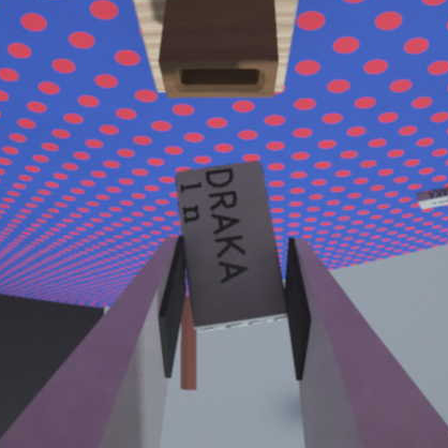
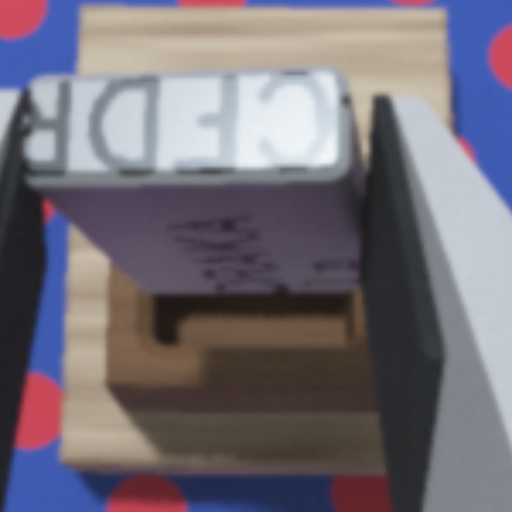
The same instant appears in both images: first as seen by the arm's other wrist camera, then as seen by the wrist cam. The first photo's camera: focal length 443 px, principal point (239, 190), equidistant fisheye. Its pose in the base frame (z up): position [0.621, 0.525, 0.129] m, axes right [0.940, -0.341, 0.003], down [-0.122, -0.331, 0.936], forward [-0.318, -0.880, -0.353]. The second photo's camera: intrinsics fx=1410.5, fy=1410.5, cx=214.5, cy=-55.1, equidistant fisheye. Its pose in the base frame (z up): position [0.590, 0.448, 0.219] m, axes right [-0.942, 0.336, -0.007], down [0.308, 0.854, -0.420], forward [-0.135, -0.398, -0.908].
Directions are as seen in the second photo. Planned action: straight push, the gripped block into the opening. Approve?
Not yet. Swing the gripped block's rear end 8 deg right, pivoting on its tip. Then guide it straight in.
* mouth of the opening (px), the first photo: (219, 80)
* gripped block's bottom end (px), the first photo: (218, 170)
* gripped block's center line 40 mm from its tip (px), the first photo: (239, 314)
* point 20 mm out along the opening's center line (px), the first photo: (217, 137)
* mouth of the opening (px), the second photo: (253, 306)
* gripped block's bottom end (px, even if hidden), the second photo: (256, 252)
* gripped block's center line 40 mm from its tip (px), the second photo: (187, 135)
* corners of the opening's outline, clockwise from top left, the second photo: (151, 267), (356, 269), (356, 344), (149, 343)
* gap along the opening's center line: 30.3 mm
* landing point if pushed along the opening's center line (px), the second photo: (251, 306)
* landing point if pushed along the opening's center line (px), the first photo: (220, 81)
